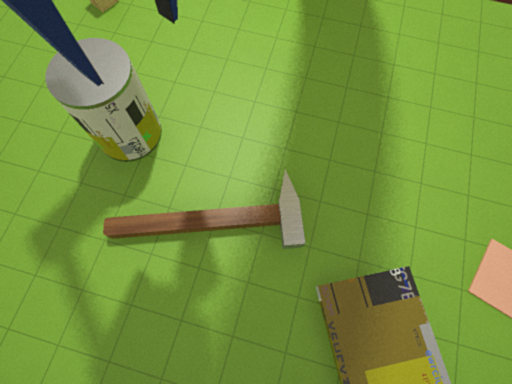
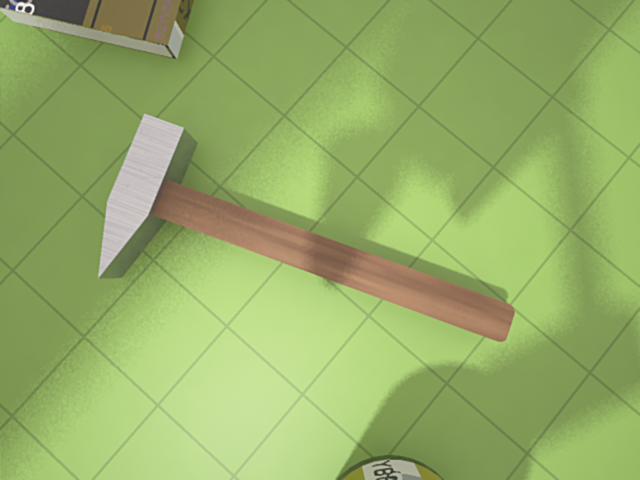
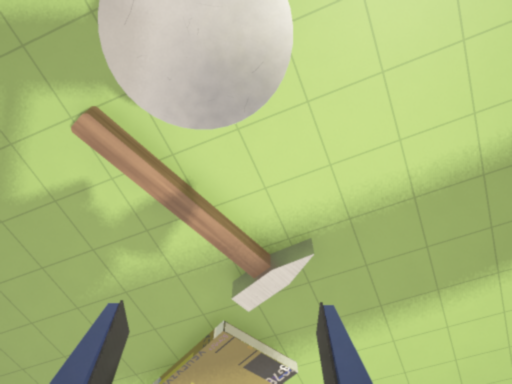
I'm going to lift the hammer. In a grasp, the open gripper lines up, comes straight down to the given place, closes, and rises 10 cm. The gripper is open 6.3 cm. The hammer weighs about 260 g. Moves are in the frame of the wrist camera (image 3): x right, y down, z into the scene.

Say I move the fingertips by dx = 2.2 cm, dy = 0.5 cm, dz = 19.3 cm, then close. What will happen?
A finger hits the hammer on the way in.

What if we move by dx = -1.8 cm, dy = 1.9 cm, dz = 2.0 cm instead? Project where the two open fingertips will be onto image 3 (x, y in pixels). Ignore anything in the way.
[95, 349] and [262, 350]

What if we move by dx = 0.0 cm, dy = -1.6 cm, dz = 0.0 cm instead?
[126, 268] and [317, 270]
